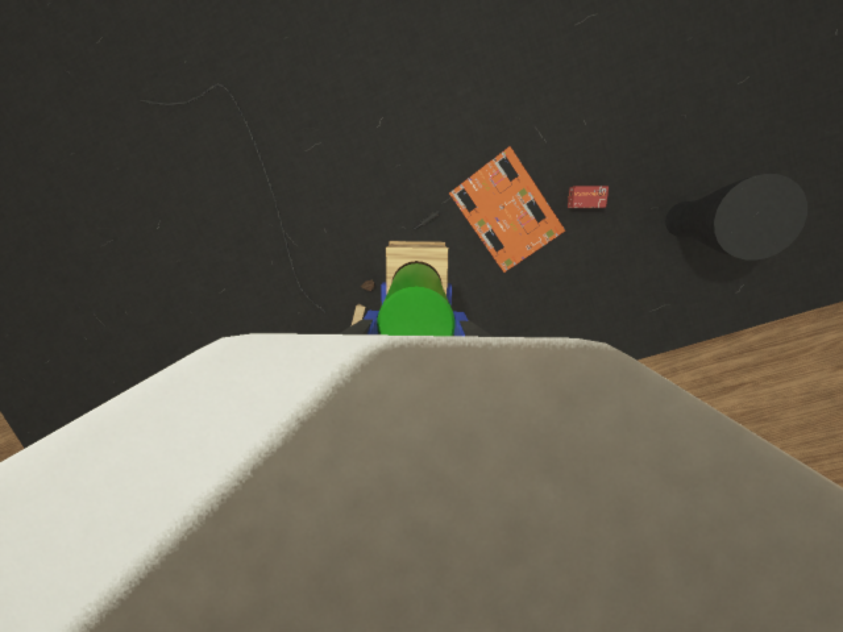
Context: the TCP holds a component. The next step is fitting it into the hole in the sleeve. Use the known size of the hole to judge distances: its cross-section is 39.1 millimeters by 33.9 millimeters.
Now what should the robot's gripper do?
It's lined up and straight, so slide it straight in.
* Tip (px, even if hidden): (416, 288)
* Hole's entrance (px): (416, 286)
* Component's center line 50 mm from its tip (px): (416, 304)
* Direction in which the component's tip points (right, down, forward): [-0.01, -0.24, 0.97]
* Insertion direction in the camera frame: [-0.01, -0.24, 0.97]
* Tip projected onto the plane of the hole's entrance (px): (416, 286)
